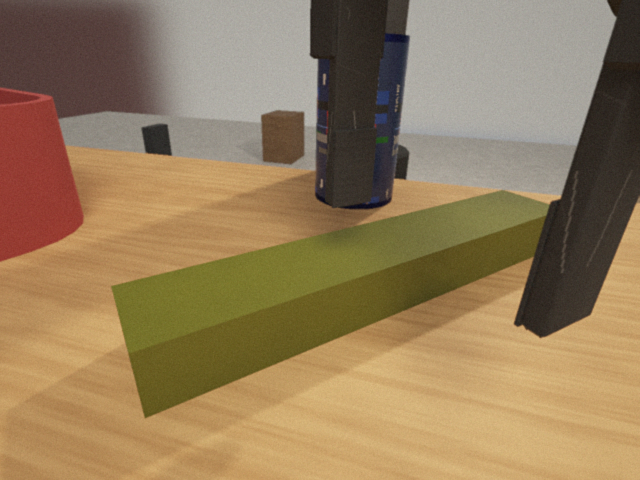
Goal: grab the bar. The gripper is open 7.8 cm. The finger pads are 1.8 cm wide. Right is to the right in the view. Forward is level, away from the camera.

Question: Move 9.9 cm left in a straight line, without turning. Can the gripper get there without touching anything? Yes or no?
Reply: Yes
